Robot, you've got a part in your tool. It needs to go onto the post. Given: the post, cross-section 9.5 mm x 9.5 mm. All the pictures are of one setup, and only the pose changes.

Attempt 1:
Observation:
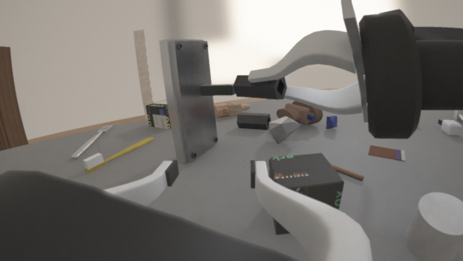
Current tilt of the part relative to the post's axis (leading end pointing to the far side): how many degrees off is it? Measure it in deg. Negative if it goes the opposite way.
+15.0
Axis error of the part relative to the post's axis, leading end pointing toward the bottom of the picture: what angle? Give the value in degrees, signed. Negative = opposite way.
-2.2
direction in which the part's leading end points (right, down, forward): [-0.75, -0.15, 0.64]

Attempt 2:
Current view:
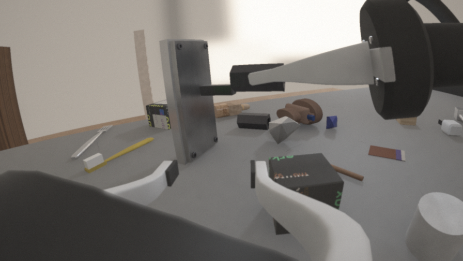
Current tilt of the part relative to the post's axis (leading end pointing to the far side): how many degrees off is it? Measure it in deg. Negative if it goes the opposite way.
-7.8
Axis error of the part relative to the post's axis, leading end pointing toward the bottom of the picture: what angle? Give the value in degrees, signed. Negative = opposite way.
+0.3
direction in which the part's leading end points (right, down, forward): [-0.95, -0.03, 0.31]

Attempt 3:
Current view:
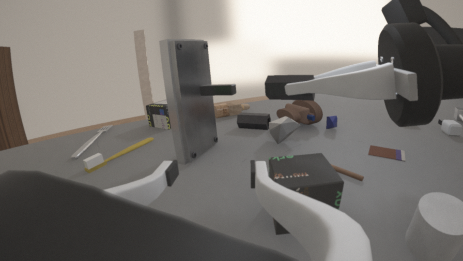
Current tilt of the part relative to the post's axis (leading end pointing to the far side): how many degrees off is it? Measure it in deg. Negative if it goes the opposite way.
+2.3
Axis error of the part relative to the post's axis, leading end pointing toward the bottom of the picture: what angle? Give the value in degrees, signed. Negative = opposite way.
+0.3
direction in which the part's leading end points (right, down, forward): [-0.88, -0.07, 0.47]

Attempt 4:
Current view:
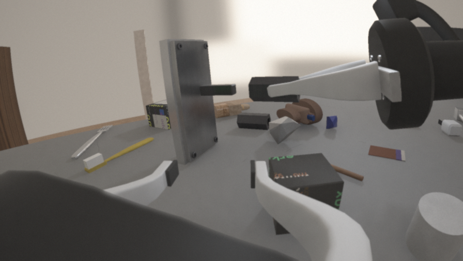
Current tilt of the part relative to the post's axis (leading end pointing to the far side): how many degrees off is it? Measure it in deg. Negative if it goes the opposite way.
0.0
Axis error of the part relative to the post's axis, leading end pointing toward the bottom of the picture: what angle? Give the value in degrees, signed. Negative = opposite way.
0.0
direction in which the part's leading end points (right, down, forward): [-0.90, -0.06, 0.44]

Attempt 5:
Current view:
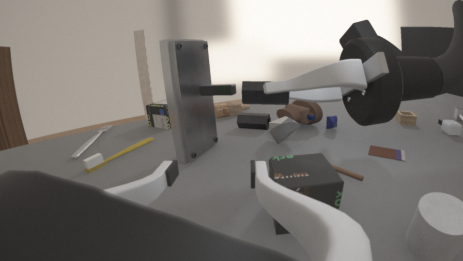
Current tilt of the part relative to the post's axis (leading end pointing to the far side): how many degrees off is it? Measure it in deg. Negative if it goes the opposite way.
-19.3
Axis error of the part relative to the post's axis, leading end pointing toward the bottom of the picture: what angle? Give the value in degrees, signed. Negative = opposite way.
-0.8
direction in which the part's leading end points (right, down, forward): [-0.99, -0.02, 0.12]

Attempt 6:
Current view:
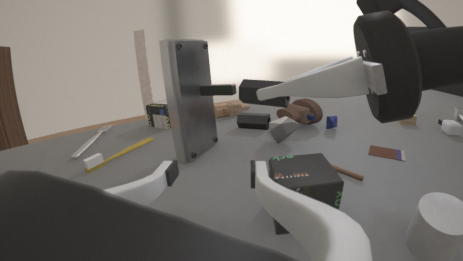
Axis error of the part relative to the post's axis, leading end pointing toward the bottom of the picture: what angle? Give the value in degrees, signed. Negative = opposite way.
-4.4
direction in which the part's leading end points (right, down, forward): [-0.89, -0.14, 0.43]

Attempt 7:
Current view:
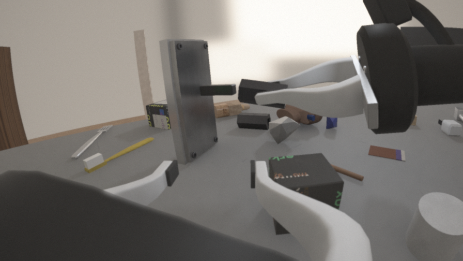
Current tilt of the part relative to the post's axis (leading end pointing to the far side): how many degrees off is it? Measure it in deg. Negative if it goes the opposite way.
-11.9
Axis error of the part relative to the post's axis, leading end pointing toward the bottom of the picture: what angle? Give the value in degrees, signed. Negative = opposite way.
-8.0
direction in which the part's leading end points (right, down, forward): [-0.96, -0.16, 0.22]

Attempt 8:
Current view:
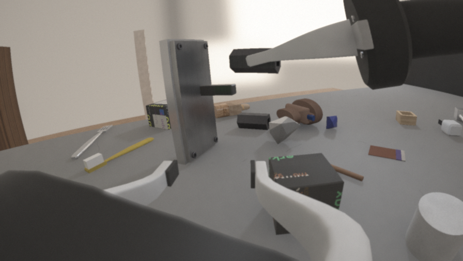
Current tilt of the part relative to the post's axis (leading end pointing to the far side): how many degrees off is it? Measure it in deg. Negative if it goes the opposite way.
+1.2
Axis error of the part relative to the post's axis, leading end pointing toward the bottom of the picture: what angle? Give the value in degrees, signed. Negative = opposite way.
-2.9
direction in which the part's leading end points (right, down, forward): [-0.89, -0.12, 0.44]
